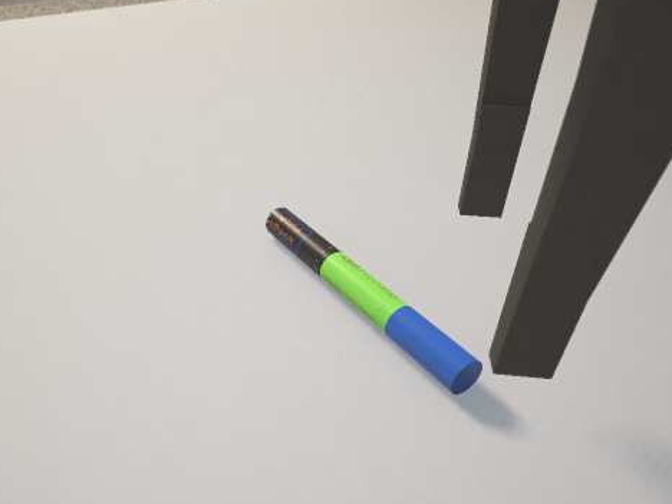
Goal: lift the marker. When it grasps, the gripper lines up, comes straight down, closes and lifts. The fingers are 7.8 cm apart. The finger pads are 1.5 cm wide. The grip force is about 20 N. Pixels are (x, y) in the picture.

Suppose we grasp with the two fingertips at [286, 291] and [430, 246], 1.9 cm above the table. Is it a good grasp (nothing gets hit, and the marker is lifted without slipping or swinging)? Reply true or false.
false
